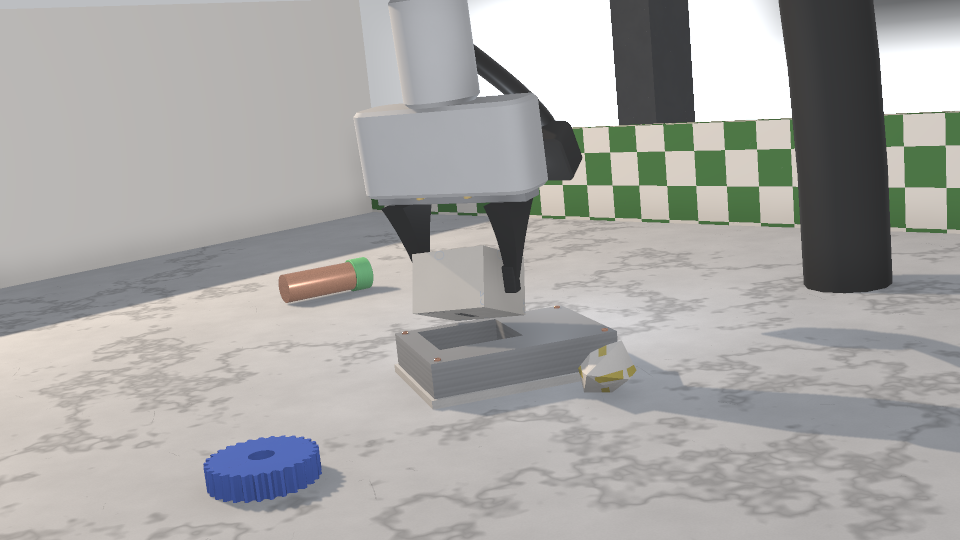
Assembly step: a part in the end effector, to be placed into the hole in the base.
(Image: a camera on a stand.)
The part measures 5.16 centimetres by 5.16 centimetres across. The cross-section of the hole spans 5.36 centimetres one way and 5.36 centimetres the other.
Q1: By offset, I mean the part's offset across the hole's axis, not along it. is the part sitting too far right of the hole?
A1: yes
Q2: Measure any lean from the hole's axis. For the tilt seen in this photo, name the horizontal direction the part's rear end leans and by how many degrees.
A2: Right, 5°
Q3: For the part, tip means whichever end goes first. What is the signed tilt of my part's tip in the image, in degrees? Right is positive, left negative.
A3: -5°
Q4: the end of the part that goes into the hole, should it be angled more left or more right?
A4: right
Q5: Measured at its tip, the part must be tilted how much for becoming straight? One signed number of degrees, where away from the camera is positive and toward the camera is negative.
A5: +20°
